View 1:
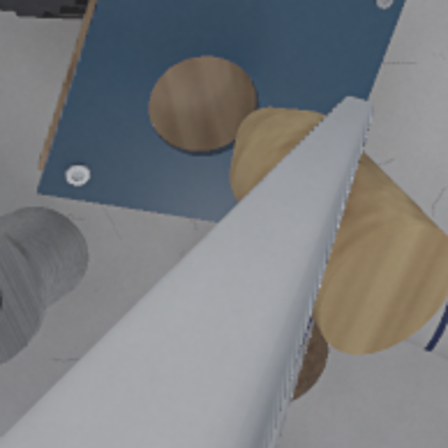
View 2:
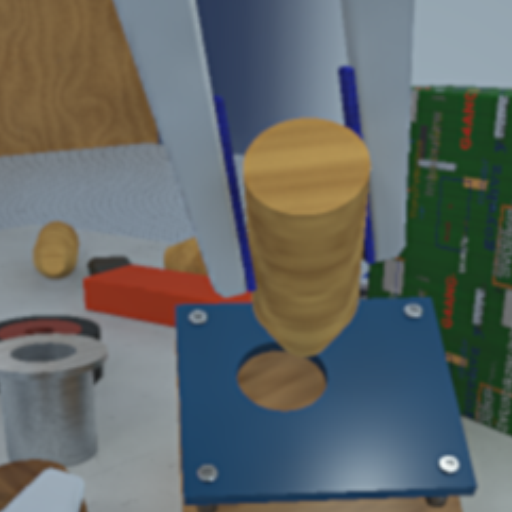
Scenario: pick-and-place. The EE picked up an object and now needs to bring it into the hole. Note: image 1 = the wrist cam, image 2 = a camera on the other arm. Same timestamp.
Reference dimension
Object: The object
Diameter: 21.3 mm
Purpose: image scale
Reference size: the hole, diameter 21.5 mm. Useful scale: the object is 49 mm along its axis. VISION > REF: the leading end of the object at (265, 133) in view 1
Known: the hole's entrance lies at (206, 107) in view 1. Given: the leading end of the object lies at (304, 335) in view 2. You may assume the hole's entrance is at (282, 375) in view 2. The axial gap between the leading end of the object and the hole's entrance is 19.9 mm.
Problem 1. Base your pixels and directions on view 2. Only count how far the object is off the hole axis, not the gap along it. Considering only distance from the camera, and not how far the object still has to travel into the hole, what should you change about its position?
Move it farther from the camera
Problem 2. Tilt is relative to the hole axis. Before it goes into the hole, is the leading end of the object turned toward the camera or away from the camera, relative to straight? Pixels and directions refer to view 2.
away
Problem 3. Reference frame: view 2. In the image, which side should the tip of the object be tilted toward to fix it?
Left
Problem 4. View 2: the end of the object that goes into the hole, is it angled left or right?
right
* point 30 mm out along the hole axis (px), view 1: (238, 157)
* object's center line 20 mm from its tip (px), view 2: (305, 275)
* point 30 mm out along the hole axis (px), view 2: (293, 278)
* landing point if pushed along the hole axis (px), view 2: (296, 396)
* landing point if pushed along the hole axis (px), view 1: (241, 103)
